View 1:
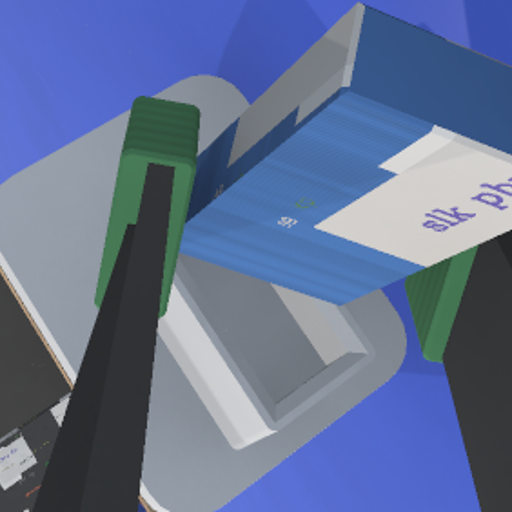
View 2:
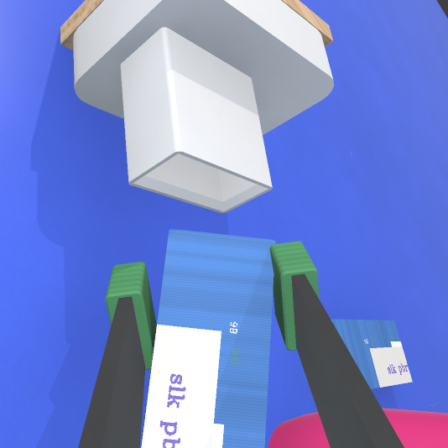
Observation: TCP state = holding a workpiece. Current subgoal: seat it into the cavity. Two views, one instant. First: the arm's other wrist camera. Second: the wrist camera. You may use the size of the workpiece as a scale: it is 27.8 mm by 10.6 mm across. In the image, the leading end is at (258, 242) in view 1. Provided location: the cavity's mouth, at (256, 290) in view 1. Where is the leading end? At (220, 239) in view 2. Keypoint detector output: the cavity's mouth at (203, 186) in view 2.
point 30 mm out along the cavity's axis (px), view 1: (293, 241)
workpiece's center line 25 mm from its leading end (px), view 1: (334, 192)
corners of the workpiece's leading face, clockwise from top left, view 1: (179, 181), (346, 240), (335, 301), (162, 244)
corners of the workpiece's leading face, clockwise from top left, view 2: (171, 228), (273, 239), (267, 250), (171, 239)
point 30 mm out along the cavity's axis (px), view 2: (217, 291)
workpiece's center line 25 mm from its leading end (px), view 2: (212, 333)
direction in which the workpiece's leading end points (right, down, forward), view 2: [0.10, -0.93, 0.34]
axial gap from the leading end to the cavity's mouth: 15 mm
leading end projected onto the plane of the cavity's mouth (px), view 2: (213, 190)
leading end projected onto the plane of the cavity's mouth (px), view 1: (242, 266)
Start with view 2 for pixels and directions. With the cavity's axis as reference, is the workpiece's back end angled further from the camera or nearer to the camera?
further
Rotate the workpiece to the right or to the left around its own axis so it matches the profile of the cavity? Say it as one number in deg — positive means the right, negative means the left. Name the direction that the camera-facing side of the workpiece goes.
42
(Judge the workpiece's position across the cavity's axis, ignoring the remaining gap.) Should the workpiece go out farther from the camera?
No
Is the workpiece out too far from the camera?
Yes
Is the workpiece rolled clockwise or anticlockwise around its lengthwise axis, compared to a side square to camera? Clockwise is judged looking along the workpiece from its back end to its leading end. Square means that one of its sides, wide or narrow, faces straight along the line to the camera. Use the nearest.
clockwise
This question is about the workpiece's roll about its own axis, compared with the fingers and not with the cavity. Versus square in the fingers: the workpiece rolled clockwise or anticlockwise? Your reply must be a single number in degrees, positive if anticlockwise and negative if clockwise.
-5
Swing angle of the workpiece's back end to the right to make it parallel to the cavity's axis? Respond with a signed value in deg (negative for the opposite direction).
13
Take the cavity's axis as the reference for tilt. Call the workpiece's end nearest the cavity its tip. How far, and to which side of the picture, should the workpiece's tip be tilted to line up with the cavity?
13° to the left
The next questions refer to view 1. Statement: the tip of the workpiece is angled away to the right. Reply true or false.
false
